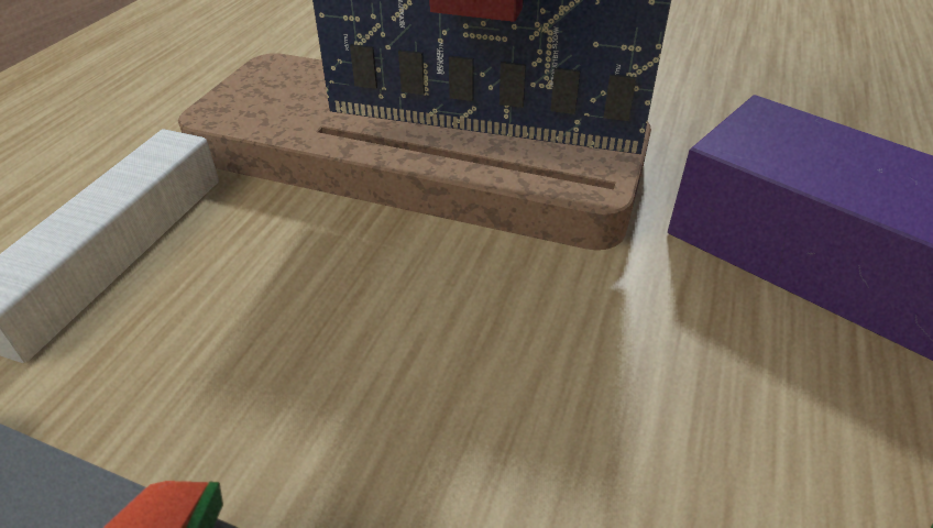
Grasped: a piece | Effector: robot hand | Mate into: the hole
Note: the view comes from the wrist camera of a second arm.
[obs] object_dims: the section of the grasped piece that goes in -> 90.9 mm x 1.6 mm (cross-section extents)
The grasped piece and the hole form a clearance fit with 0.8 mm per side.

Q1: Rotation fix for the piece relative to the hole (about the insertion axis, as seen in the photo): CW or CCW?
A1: CW
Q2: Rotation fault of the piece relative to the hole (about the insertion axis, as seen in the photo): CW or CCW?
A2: CCW
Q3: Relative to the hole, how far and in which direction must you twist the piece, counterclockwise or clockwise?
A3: Twist it 3° clockwise.
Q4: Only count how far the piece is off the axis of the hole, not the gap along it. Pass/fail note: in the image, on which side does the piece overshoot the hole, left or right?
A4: Right
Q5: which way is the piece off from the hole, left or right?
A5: right
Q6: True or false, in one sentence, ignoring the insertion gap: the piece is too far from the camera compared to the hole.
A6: False, it is not too far from the camera.
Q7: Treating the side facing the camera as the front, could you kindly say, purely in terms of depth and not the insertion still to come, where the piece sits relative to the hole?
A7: In front of it
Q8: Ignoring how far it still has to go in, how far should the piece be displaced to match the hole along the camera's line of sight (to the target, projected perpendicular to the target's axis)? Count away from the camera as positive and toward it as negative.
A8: +2.2 mm
